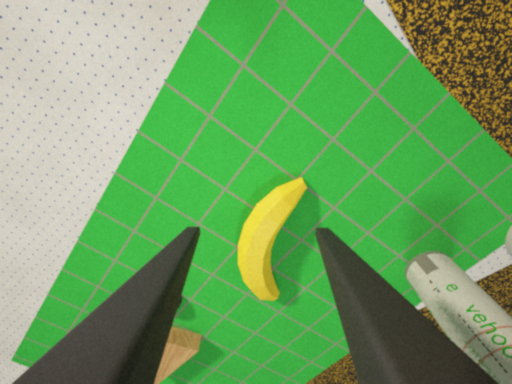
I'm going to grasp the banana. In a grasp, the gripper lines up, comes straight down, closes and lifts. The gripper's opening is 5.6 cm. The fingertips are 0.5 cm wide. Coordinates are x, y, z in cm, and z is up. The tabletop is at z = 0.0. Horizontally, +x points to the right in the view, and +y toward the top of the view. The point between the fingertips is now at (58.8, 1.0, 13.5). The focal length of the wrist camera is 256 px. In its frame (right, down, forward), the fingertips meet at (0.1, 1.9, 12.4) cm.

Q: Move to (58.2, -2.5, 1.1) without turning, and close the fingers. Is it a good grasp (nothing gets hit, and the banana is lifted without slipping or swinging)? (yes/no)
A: no

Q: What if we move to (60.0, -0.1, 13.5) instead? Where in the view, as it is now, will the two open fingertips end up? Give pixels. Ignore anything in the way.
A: (227, 248) and (338, 249)

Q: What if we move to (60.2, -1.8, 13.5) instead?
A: (232, 274) and (338, 275)

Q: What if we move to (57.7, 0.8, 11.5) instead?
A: (189, 213) and (288, 214)

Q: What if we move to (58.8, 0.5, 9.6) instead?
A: (213, 203) and (302, 203)

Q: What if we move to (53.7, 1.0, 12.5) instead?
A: (108, 219) and (215, 219)

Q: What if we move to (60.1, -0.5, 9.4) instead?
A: (236, 214) and (321, 215)

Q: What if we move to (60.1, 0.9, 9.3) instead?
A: (235, 194) and (323, 195)

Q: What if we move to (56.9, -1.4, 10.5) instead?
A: (184, 235) and (272, 235)
